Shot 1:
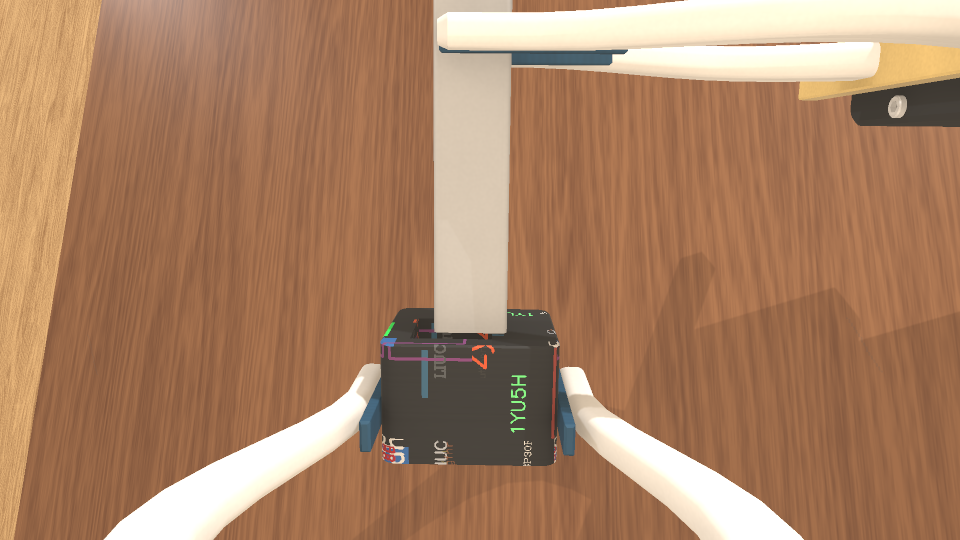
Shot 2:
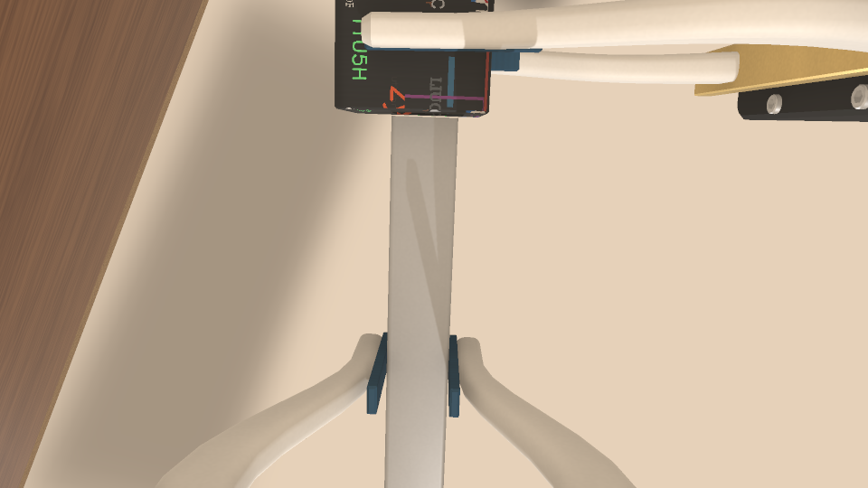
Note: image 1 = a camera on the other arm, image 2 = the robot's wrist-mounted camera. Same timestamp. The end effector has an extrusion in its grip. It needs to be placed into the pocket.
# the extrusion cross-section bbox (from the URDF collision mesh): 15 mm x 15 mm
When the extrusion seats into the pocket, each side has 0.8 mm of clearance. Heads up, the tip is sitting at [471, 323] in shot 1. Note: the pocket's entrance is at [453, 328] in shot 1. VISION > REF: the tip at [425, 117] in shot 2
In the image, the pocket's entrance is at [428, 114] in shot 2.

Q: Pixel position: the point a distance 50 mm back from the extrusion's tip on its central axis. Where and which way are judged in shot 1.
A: [473, 84]
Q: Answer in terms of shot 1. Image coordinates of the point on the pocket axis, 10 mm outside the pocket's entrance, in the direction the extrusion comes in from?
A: [453, 282]
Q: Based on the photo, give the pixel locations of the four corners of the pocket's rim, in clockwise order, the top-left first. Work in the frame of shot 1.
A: [418, 318], [492, 319], [491, 339], [410, 338]
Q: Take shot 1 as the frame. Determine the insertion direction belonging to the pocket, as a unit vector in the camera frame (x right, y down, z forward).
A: [-0.01, 0.98, 0.18]
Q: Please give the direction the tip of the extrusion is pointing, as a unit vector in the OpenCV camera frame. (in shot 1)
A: [-0.01, 0.98, 0.18]
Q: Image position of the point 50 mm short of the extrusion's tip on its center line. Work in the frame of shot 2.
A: [419, 321]
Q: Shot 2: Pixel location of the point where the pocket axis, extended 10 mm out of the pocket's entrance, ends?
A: [427, 156]
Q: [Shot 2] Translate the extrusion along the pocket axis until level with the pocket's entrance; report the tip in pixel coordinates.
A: [425, 113]
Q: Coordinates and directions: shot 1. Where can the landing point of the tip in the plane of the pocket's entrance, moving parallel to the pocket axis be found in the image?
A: [471, 327]
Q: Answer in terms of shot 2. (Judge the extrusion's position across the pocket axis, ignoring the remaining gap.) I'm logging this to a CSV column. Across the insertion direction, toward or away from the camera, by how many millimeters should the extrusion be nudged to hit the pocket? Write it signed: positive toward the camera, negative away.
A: -3.9
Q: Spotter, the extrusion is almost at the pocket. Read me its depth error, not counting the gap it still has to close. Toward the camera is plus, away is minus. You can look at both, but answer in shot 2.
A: +3.9 mm
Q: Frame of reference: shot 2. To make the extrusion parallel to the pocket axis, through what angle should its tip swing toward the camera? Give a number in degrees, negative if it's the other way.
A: 0
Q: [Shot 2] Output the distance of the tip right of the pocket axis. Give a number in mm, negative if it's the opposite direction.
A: -0.7
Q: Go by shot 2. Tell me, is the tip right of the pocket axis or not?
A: no
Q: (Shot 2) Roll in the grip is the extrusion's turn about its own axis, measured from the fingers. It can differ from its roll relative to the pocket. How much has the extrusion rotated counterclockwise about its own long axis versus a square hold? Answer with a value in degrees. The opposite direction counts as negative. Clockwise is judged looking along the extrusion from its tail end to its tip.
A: 0
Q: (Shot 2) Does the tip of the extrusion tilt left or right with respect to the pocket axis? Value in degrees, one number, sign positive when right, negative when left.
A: 0
